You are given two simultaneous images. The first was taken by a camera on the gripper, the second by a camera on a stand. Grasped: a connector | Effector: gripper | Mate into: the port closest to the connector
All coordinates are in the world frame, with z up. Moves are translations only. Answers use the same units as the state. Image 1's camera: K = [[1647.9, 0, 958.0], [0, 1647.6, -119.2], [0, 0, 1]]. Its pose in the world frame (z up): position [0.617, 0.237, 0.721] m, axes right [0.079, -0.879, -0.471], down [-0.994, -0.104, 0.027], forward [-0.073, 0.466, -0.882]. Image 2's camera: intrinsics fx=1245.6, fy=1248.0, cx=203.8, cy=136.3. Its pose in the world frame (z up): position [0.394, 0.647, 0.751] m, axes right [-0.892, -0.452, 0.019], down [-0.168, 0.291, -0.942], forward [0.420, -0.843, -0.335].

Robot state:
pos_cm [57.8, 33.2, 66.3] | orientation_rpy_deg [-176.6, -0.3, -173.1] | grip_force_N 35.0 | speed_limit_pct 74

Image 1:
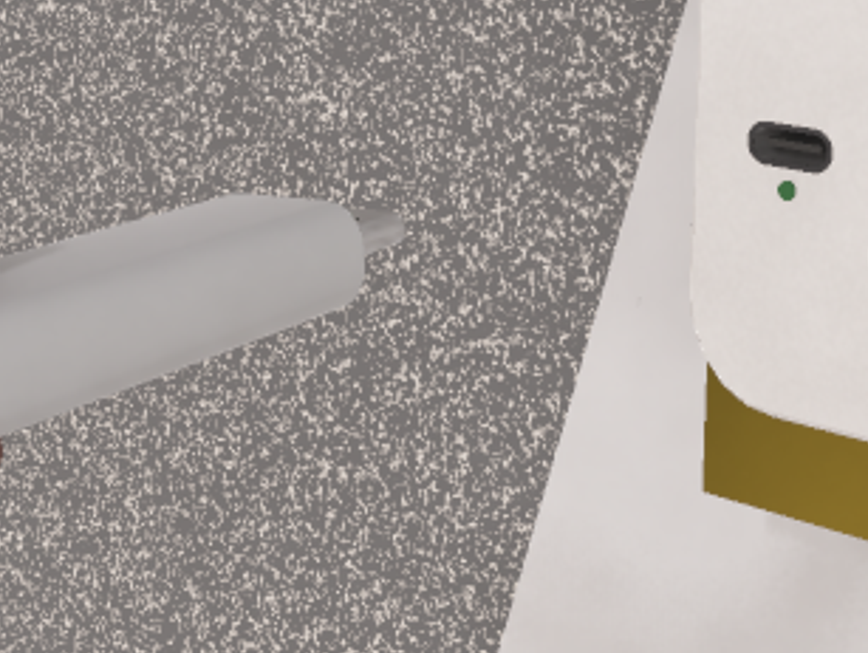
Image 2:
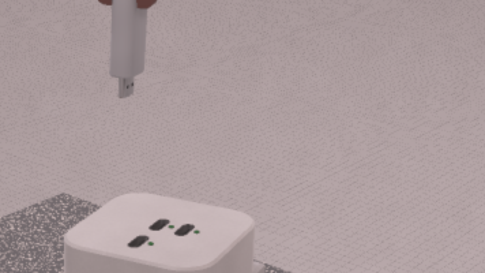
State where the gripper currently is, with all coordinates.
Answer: [57.8, 33.2, 66.3]

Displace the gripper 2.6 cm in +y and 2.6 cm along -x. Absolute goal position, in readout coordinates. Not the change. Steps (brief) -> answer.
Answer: Now at [57.8, 33.2, 66.3]
Move by [-2.6, 2.6, 0.0]
x: 57.8 - 2.6 = 55.2
y: 33.2 + 2.6 = 35.8
z: 66.3 + 0.0 = 66.3
Answer: [55.2, 35.8, 66.3]
